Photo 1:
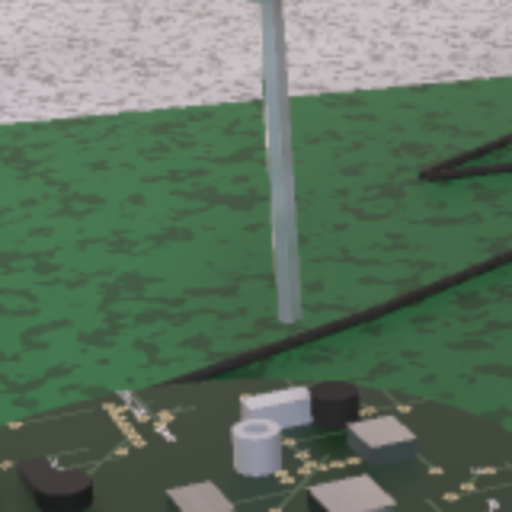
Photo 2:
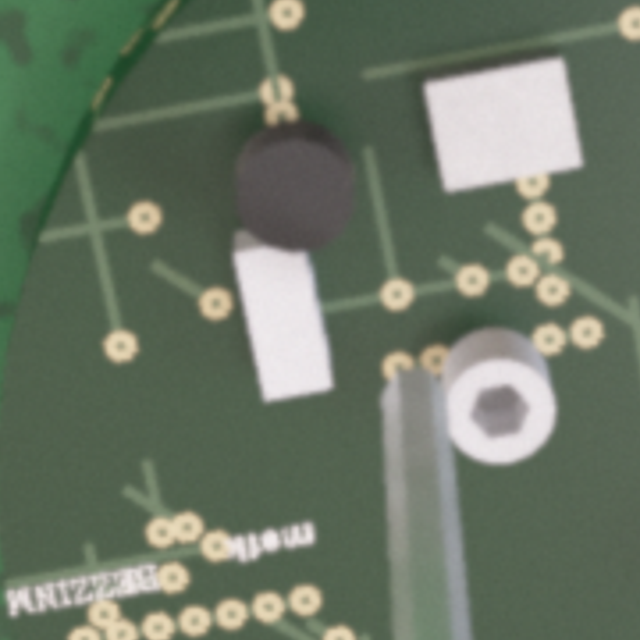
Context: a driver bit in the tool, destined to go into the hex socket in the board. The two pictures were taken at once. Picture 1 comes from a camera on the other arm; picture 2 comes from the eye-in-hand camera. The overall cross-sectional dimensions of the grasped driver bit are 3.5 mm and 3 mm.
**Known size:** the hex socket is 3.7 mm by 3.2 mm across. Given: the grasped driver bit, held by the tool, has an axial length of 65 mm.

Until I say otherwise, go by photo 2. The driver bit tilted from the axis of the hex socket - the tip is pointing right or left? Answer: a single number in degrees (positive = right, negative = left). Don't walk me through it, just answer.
1
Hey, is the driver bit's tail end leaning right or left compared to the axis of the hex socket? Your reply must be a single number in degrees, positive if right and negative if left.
-1
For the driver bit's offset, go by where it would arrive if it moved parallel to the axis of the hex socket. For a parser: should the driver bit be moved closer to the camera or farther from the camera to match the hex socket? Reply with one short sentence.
It should be moved farther from the camera.
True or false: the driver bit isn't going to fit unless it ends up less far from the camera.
False
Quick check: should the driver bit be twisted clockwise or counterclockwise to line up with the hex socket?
counterclockwise
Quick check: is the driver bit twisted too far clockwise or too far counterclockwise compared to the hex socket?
clockwise
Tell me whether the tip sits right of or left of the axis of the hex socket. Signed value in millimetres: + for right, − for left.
-4.6
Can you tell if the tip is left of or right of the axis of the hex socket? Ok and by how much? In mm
Left, 4.6 mm
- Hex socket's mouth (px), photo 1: (256, 429)
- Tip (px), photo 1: (289, 319)
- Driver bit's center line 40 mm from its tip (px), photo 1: (271, 24)
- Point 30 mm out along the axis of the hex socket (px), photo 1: (243, 210)
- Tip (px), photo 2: (414, 393)
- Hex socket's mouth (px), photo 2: (499, 411)
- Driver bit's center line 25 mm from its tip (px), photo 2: (429, 599)
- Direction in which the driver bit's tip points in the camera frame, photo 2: [0.00, -0.25, 0.97]
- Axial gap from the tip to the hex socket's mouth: 12.4 mm
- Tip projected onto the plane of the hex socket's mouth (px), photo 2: (406, 312)
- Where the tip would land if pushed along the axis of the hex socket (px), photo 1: (294, 407)
